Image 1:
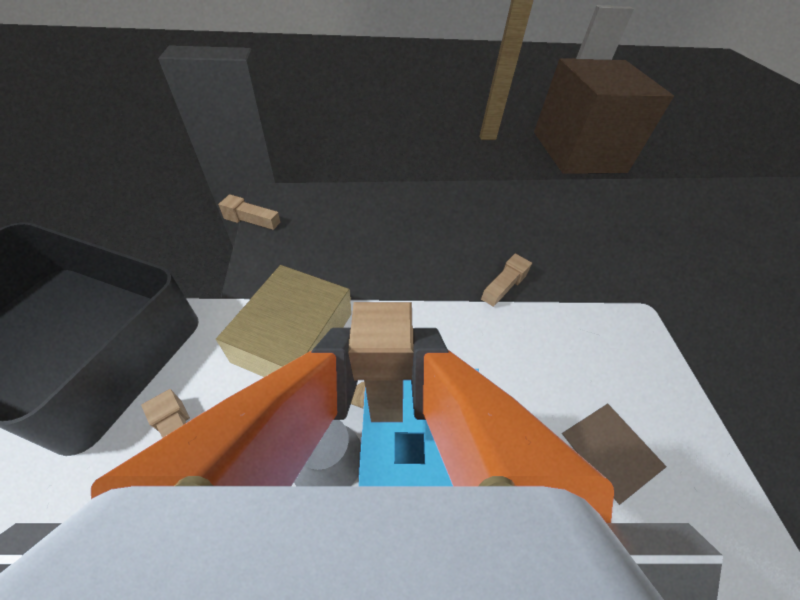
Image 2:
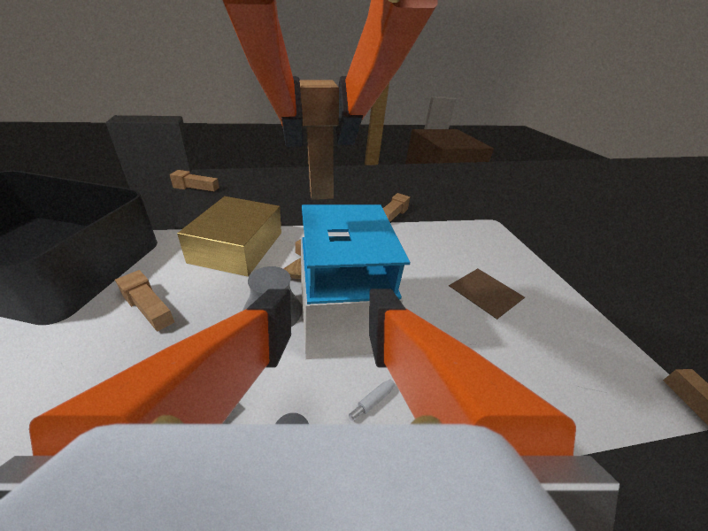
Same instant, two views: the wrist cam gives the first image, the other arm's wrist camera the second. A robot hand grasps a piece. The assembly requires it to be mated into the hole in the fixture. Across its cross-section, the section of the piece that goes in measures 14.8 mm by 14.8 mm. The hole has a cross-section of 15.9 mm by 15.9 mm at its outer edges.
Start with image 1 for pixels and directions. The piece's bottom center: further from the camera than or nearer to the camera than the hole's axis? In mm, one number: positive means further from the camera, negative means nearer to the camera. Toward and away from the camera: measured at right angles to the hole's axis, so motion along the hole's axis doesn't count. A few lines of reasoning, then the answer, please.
Image 1: bottom at [387, 406], hole at [409, 447]
Image 2: bottom at [321, 194], hole at [339, 235]
Let g be the gap along the axis, d the offset away from image 1's camera, and s the offset to the right in image 1
s ≈ -14.1 mm
In image 1 it looks 14.5 mm out along the axis: 0.31 g + 0.95 d + 0.11 s = 14.5
In image 2 it looks 26.9 mm out along the axis: 0.85 g + 0.53 d + 0.01 s = 26.9
Solving: g = 26.7 mm, d = 8.2 mm
Answer: 8.2
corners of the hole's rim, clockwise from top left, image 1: [394, 431], [424, 432], [425, 464], [394, 463]
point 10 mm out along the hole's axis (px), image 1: [411, 441]
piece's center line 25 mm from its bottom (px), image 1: [385, 382]
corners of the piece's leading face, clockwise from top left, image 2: [310, 190], [331, 189], [333, 198], [311, 199]
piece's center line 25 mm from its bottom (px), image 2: [320, 158]
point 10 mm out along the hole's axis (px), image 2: [340, 223]
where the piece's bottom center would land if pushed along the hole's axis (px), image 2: [320, 227]
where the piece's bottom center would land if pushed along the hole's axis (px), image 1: [385, 427]
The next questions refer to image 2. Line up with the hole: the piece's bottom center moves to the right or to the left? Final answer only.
right
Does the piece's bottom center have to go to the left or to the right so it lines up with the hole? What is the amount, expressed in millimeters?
14.0 mm right
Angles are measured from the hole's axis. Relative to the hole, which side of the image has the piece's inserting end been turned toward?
Right
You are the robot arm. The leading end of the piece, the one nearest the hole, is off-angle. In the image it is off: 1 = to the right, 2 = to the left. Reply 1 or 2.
1
